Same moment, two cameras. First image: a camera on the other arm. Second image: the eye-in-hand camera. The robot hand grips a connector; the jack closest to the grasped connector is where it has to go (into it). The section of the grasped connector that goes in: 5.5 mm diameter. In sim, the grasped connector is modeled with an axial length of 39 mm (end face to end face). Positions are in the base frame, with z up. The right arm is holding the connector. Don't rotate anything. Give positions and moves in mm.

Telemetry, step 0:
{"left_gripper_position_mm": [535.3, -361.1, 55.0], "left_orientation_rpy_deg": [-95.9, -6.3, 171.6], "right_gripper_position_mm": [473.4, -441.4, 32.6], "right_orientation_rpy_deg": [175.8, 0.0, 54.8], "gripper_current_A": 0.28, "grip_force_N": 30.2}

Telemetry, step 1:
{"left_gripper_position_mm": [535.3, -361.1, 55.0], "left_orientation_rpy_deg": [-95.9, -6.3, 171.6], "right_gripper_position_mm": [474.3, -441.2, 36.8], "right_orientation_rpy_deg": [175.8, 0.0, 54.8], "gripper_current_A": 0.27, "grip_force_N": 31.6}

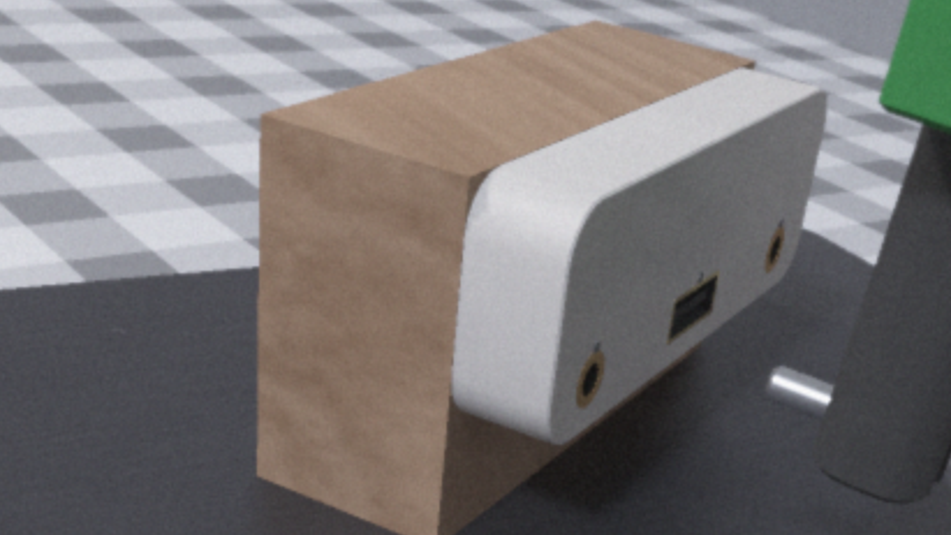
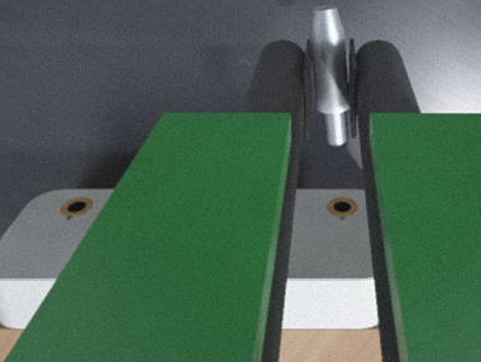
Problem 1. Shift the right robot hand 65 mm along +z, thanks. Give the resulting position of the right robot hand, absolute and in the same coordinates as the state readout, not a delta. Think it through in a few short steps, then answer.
Now at [474.3, -441.2, 36.8]
Move by [0.0, 0.0, 65.0]
x: 474.3 + 0.0 = 474.3
y: -441.2 + 0.0 = -441.2
z: 36.8 + 65.0 = 101.8
Answer: [474.3, -441.2, 101.8]
